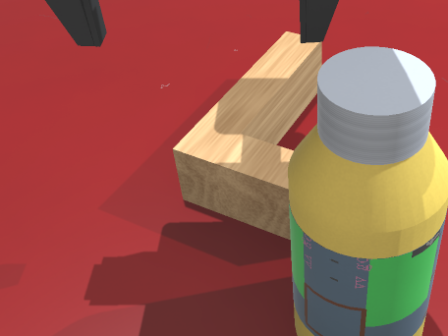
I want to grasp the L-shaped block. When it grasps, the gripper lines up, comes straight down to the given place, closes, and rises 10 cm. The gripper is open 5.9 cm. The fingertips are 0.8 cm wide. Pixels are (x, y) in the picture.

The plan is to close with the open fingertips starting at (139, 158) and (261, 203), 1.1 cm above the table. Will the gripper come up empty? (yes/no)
yes
